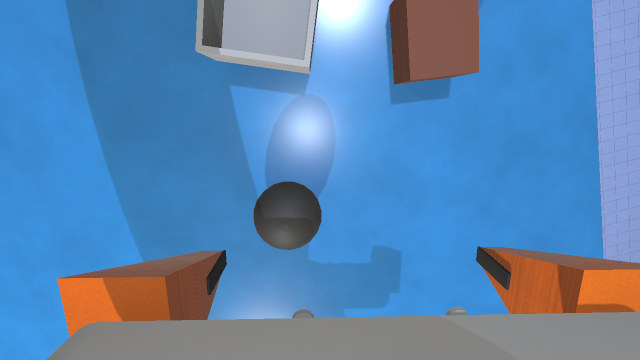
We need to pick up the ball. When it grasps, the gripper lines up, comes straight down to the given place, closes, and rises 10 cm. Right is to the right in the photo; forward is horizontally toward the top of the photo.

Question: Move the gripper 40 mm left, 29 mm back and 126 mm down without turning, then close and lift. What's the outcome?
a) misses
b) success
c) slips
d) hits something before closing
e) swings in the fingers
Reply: b
